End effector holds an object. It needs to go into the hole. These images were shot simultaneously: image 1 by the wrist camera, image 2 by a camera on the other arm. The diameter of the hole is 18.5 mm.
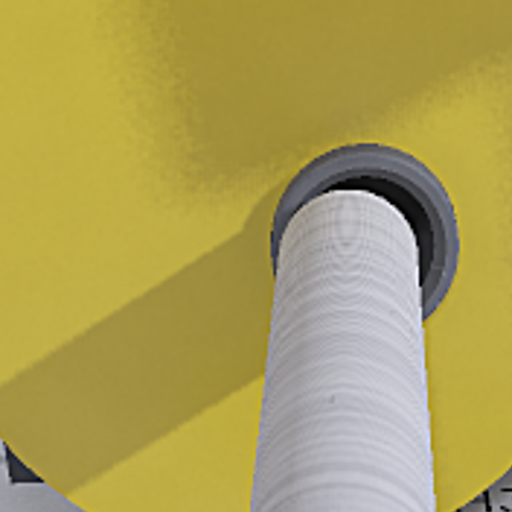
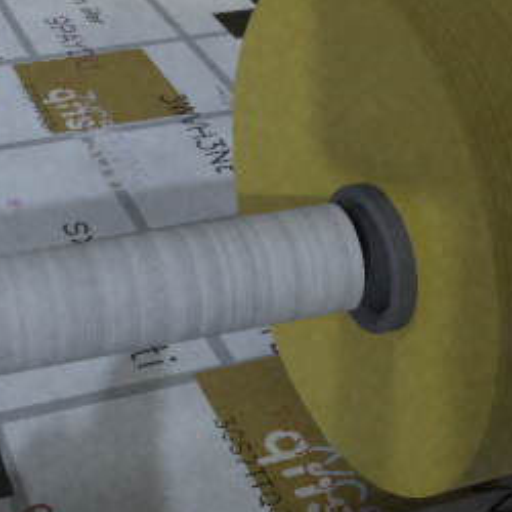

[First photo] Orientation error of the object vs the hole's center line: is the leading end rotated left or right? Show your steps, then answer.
Leading end at x=348, y=261
50 mm back along its center line: x=344, y=436
If it were straight, that would be at x=360, y=436
The difference has a component of 16.3 px left
At about 9.39 px/mm, that's 16.3 / 9.39 = 1.7 mm
Its back end leans asin(1.7 / 50) = 2° that way, so its leading end points right
Final answer: right
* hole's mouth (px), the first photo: x=365, y=252
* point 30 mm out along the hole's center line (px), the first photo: x=374, y=346
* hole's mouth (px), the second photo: x=357, y=259
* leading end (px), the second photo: x=338, y=256
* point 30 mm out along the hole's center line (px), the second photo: x=194, y=292
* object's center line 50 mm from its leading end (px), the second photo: x=56, y=305
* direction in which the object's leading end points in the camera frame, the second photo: [0.96, -0.10, 0.27]
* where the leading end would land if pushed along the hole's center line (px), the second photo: x=350, y=253
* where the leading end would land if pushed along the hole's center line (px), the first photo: x=347, y=255
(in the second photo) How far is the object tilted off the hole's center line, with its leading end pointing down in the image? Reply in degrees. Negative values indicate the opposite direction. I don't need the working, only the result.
1
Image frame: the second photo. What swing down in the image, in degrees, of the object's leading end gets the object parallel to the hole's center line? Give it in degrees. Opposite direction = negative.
-1
